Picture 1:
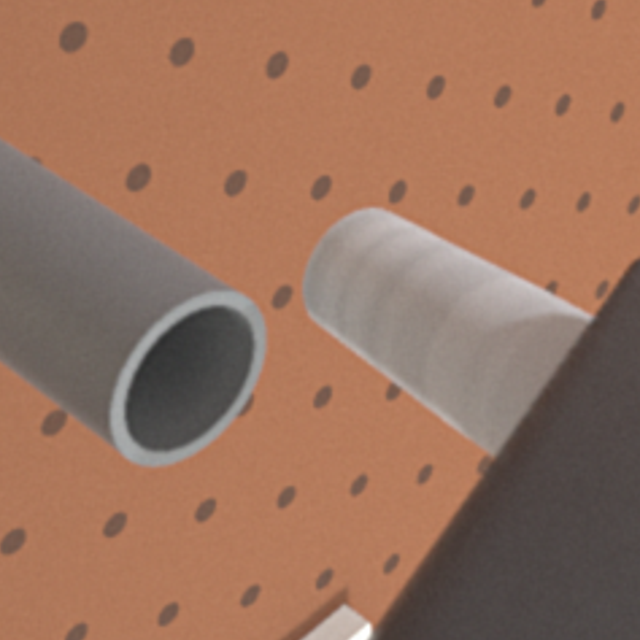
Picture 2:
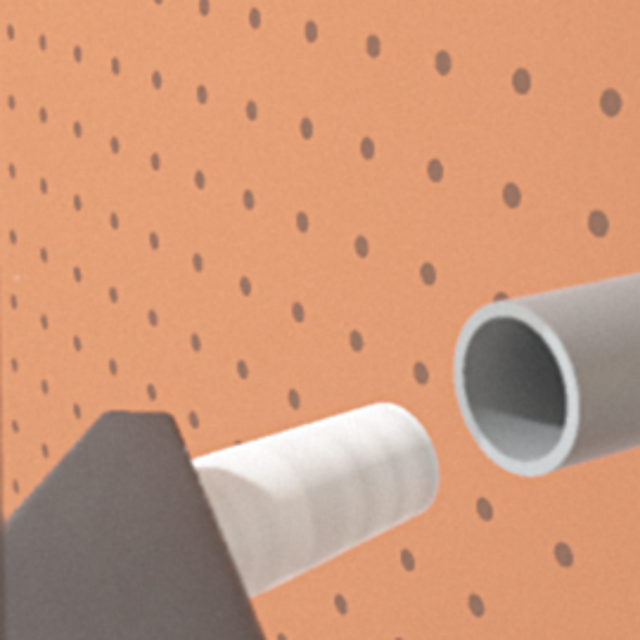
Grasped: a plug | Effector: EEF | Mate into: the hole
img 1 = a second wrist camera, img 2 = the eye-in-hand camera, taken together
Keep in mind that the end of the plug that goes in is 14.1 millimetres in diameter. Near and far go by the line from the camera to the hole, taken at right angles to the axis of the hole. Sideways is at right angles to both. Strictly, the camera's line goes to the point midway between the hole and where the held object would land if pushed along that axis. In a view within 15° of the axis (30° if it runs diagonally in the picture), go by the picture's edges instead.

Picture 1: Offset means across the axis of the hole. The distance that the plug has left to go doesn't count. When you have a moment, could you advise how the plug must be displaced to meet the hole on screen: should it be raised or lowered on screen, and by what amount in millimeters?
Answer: Lowered, 16 mm
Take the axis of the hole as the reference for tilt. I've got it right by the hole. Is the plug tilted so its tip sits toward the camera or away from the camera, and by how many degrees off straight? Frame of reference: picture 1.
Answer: Tip away from the camera, 7°
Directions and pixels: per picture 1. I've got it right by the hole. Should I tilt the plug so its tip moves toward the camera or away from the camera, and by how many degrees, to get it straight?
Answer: Tip toward the camera, 7°
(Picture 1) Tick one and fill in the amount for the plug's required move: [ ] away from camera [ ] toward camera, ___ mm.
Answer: Toward camera, 7 mm
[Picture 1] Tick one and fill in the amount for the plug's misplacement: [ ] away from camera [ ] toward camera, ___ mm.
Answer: Away from camera, 7 mm
